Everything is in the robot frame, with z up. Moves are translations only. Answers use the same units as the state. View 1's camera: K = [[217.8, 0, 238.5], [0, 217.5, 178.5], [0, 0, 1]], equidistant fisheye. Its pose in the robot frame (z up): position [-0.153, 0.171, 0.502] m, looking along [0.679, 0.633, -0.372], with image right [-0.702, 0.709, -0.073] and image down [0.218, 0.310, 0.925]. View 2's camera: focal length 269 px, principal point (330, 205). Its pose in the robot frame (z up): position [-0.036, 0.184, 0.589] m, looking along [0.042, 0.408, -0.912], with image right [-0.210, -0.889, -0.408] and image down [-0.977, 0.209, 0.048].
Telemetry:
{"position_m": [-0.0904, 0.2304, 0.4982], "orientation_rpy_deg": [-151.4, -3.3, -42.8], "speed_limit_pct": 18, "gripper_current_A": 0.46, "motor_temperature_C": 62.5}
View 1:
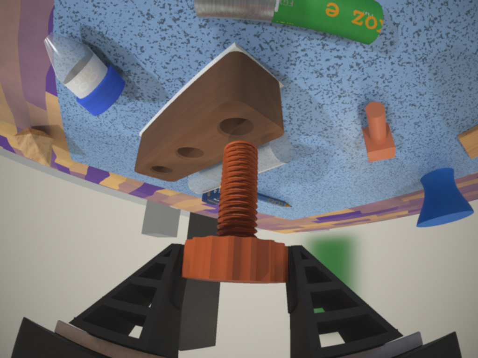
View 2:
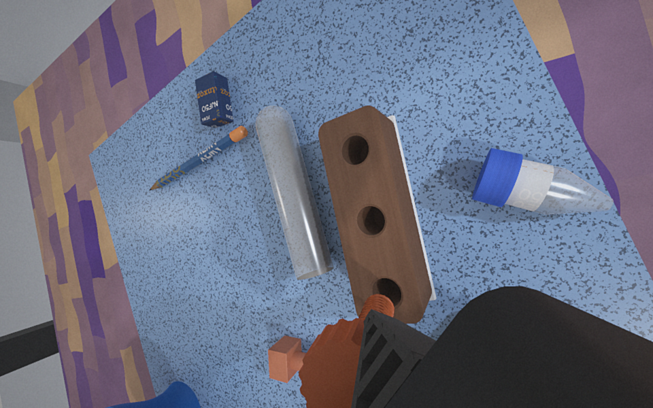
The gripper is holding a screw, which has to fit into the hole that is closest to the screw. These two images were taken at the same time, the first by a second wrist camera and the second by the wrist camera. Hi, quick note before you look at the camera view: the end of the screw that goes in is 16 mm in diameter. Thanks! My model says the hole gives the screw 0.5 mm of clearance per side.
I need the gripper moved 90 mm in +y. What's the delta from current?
[0.0000, 0.0900, 0.0000]
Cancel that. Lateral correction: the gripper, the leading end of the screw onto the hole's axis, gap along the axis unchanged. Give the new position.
[-0.0874, 0.2301, 0.4982]
